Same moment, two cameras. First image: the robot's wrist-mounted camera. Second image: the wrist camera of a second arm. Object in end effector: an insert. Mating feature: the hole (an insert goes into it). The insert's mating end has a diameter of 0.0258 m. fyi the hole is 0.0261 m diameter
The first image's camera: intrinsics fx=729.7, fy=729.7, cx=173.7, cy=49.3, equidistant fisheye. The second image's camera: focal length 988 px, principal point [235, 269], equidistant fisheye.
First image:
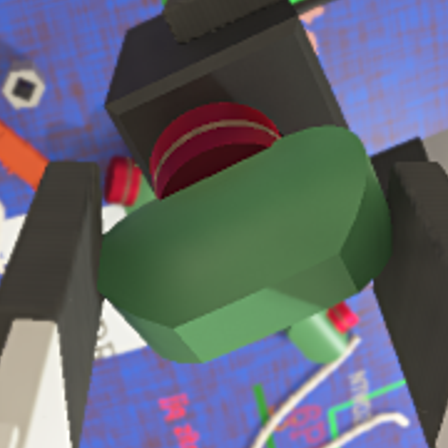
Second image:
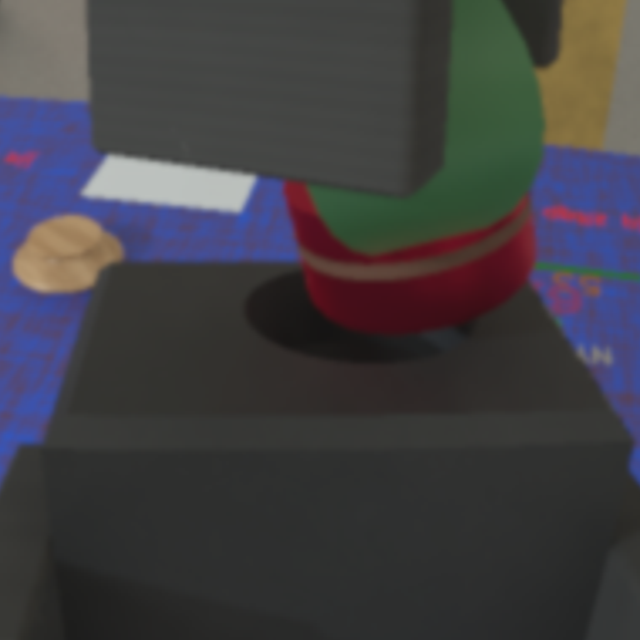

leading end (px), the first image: [215, 155]
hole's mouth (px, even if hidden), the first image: [232, 174]
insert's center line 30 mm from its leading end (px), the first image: [253, 266]
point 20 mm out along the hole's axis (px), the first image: [238, 225]
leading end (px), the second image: [424, 273]
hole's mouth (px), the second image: [360, 309]
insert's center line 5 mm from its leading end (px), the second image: [416, 234]
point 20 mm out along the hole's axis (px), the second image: [368, 134]
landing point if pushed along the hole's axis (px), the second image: [421, 307]
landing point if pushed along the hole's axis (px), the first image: [215, 146]
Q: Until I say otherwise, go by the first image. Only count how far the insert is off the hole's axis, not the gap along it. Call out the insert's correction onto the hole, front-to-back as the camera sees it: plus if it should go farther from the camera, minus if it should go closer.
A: +6.5 mm
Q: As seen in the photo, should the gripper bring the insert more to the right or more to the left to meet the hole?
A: It should bring it more to the right.
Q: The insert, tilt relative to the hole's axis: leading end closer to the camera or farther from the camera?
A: closer
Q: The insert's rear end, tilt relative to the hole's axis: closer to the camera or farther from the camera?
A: farther
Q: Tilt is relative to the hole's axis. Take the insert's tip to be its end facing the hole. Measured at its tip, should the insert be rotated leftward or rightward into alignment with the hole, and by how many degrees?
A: Rightward, 9°
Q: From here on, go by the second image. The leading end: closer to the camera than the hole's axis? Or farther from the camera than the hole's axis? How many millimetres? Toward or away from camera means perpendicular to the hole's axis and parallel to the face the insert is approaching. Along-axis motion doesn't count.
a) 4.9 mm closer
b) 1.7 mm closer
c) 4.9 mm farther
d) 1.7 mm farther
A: d
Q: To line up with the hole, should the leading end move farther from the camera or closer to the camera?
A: closer
